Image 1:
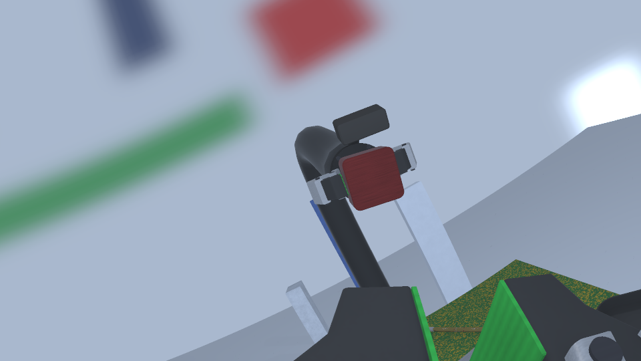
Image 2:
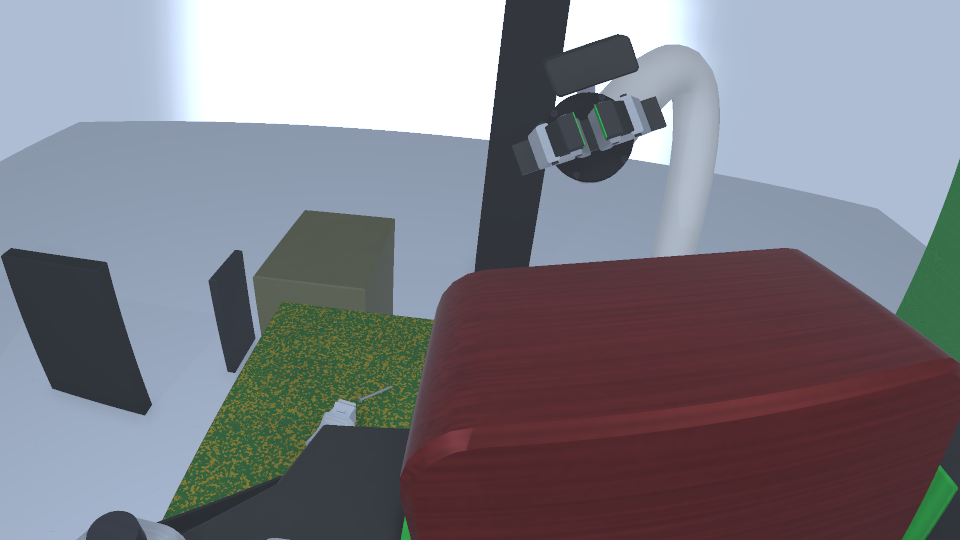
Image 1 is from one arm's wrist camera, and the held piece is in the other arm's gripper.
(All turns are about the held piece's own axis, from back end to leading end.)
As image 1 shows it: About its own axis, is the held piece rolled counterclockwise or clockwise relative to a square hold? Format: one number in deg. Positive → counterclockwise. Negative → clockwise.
-4
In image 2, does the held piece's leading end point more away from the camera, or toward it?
Away
